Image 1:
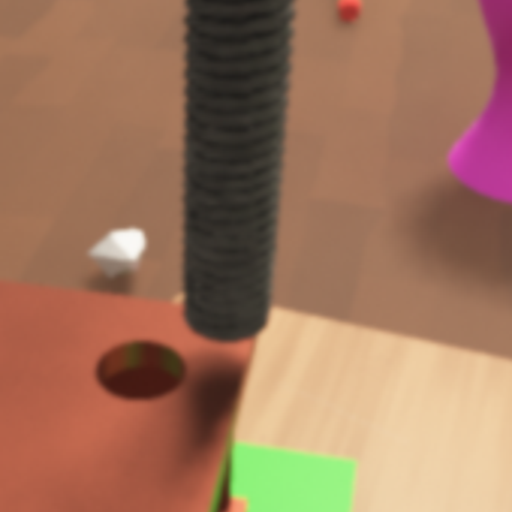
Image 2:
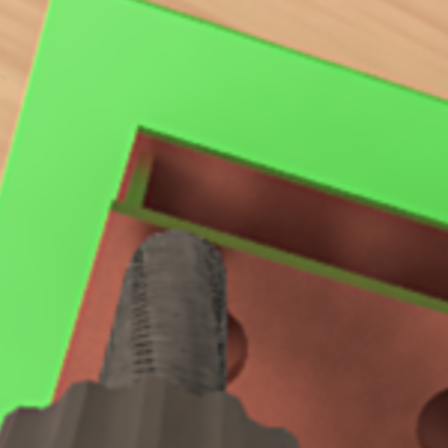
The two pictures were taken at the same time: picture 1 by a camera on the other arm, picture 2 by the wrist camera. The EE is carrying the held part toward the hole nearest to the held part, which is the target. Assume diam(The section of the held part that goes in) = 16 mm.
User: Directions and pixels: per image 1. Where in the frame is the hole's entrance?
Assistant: [140, 369]
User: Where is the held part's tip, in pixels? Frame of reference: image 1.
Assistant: [226, 317]
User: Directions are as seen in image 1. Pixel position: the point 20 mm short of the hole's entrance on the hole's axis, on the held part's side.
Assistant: [136, 280]
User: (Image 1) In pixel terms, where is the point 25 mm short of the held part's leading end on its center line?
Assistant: [231, 195]
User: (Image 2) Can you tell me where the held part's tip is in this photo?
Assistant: [176, 276]
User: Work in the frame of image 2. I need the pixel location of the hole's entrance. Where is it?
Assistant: [198, 348]
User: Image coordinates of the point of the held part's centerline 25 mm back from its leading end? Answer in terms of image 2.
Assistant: [168, 338]
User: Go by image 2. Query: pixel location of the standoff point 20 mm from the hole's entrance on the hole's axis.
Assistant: [194, 402]
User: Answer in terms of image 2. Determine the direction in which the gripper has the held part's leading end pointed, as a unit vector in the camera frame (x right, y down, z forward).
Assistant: [-0.01, -0.33, 0.94]
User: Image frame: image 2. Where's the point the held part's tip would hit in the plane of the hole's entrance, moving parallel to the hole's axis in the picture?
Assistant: [178, 258]
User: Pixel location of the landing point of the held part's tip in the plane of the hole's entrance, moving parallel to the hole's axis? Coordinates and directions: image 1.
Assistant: [225, 353]
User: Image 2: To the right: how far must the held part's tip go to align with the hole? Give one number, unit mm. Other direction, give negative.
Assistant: +4.6
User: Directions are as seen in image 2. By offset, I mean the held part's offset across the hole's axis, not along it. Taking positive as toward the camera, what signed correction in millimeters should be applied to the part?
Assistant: -15.5 mm
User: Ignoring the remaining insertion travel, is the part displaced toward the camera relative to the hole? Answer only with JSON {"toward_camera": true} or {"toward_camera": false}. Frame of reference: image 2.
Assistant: {"toward_camera": true}
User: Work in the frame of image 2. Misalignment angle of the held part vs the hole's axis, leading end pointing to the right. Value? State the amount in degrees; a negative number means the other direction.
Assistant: 0
